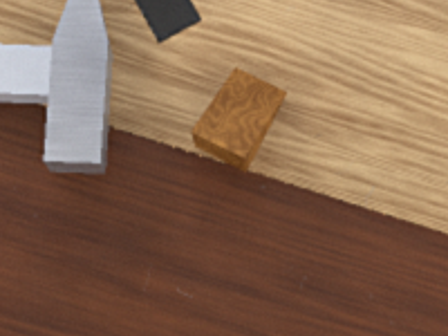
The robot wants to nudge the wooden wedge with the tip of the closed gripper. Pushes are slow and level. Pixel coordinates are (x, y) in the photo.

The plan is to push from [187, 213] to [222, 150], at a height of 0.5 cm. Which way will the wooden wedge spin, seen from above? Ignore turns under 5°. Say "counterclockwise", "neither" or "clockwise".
neither
